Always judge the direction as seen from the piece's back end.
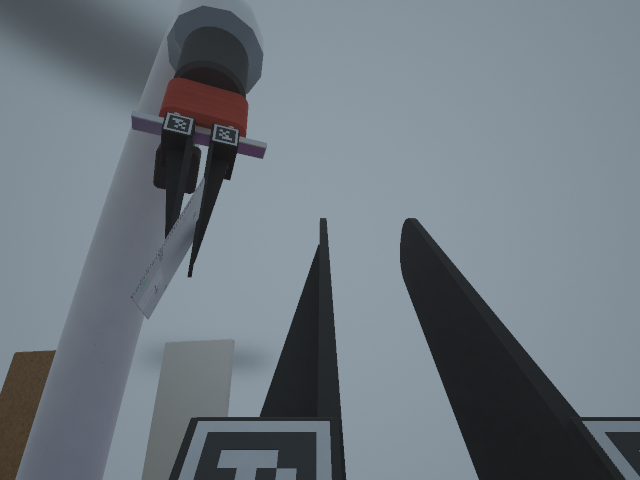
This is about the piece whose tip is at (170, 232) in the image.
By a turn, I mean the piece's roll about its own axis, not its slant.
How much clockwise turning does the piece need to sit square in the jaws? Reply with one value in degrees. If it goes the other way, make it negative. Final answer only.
19.0
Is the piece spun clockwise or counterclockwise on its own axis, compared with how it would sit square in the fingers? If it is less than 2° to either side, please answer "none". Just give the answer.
counterclockwise
